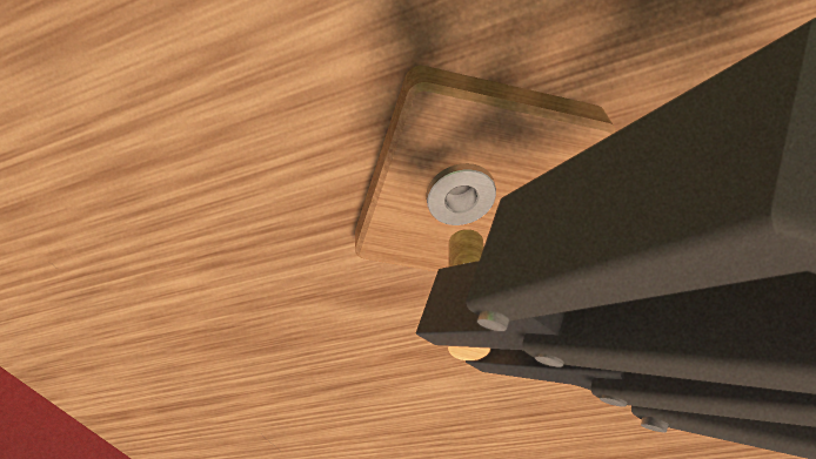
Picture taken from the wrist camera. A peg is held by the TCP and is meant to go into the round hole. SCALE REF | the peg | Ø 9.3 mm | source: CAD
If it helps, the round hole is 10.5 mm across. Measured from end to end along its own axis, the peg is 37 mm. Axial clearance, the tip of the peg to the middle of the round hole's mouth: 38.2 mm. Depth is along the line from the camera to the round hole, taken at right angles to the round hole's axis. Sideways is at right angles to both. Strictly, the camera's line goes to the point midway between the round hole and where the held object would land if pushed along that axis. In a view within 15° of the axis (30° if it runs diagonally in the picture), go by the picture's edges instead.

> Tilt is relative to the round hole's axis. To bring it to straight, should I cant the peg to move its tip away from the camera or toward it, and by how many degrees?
Tip toward the camera, 3.0°

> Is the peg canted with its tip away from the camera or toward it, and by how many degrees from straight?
Tip away from the camera, 3.0°

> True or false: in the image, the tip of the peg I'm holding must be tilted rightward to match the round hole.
False

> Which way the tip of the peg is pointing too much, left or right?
It points too much to the right.

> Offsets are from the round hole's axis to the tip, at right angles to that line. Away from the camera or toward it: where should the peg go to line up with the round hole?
Away from it
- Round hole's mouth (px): [461, 199]
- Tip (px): [465, 242]
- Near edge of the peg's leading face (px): [463, 229]
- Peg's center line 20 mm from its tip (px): [467, 294]
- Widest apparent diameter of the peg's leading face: 35 px
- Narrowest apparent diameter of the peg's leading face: 26 px
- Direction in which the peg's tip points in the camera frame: [0.16, -0.75, 0.64]
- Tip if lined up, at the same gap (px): [478, 278]
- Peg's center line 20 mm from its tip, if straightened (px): [476, 295]
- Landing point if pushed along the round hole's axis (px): [449, 164]
